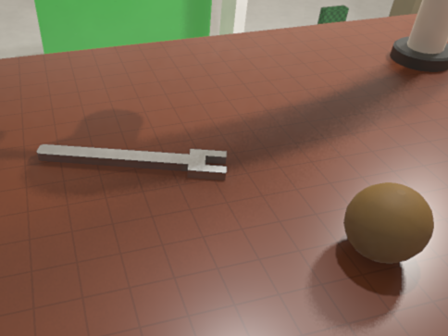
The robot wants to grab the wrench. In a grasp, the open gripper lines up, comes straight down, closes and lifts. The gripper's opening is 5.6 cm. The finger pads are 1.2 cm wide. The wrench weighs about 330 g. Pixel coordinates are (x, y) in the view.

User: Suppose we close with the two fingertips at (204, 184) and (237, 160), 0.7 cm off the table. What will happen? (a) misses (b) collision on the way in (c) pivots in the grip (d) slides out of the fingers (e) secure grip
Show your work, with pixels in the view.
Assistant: Way in: clear.
The fingers overlap it by 0.3 cm from their tips.
Width at the pads: 1.6 cm
Once gripped, the pads press on it about 20° from head-on.
Weight: about 330 g
Center of mass: (139, 159), 9.2 cm horizontally from the middle of where it's gripped
That's more twist than the pads can resist.
Answer: c
